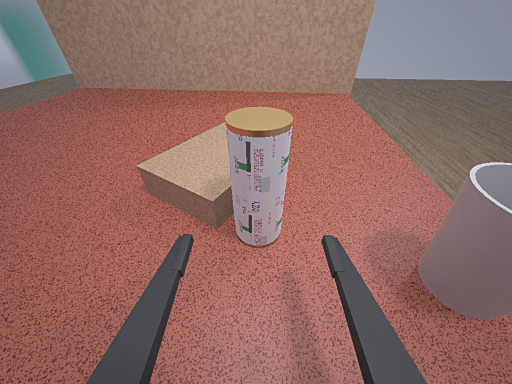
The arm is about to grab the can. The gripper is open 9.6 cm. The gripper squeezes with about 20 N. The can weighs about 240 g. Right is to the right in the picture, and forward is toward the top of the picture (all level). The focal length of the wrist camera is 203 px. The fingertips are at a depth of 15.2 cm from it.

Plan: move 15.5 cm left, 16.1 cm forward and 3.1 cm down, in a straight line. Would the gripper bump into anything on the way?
Yes.

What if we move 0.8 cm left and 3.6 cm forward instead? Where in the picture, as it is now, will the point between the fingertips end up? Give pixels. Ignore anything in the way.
[247, 204]

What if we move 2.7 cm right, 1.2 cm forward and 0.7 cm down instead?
[291, 230]
